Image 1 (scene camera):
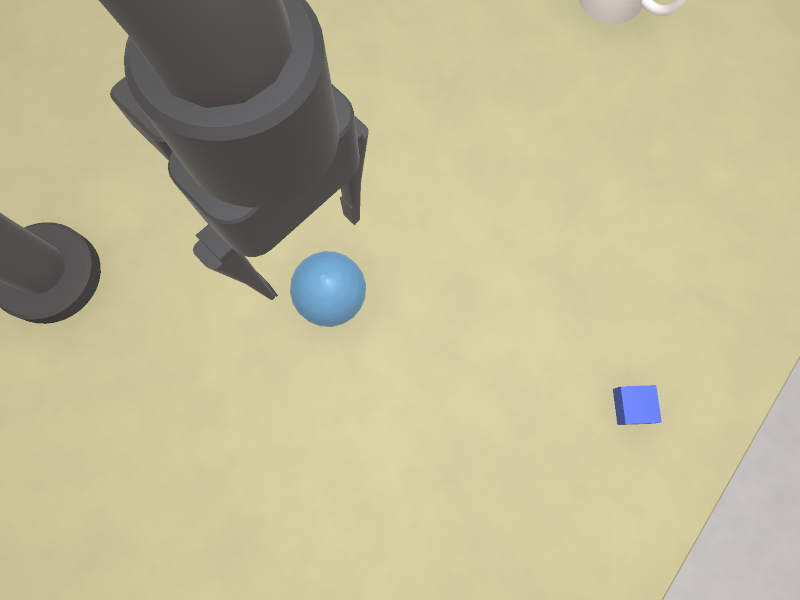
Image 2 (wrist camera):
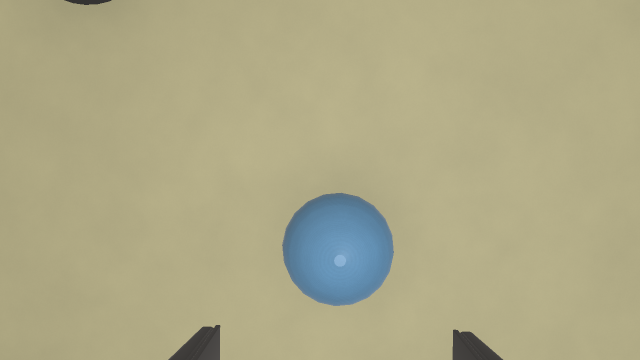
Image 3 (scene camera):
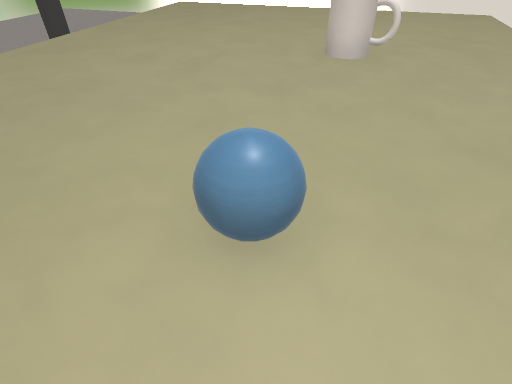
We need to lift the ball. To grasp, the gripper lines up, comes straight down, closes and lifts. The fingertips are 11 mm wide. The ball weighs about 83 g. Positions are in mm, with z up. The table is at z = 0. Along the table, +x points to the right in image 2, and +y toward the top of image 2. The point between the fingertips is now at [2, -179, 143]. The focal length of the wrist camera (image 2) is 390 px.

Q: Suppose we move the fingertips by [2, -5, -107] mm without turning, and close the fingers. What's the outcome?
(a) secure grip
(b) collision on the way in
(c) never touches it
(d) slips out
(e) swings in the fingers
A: a

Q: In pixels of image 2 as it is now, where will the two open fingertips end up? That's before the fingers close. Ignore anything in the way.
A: [273, 269] and [394, 271]

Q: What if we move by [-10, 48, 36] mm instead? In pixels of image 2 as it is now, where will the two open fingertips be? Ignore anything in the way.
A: [124, 188] and [464, 193]

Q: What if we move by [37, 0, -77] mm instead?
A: [336, 274] and [476, 276]

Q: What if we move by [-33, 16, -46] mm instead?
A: [169, 254] and [335, 257]

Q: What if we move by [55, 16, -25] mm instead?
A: [389, 269] and [583, 272]

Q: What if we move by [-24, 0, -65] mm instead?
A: [206, 280] and [354, 283]
